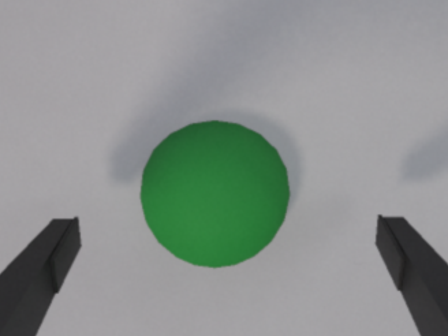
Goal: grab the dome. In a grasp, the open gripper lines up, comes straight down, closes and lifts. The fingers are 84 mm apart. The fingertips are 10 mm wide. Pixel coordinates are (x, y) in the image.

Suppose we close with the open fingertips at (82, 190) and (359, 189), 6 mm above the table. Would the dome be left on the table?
No.
